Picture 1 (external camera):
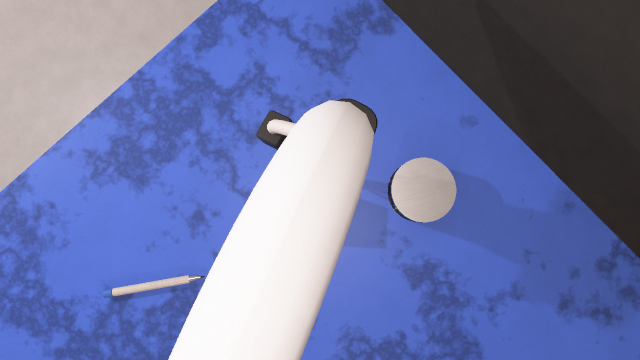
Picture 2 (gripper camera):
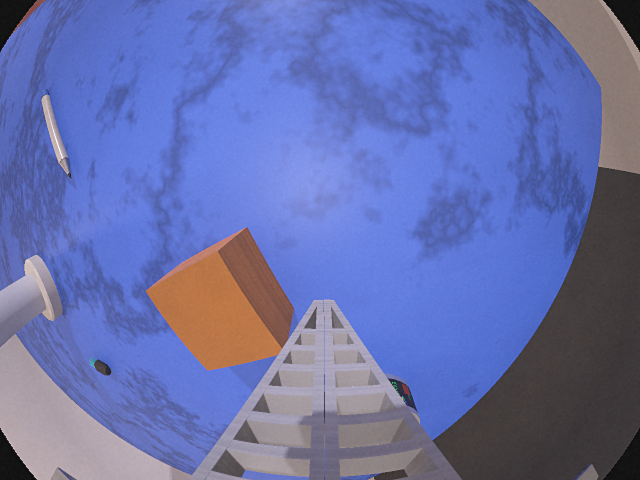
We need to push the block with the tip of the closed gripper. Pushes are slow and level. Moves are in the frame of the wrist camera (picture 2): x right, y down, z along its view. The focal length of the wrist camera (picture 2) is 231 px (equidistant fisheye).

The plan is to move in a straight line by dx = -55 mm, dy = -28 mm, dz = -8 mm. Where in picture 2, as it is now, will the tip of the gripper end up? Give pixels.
(209, 251)

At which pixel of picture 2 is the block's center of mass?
(223, 302)

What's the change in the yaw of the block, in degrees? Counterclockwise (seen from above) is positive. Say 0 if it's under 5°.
30

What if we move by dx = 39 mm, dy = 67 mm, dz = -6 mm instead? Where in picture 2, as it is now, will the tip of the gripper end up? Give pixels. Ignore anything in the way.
(389, 413)
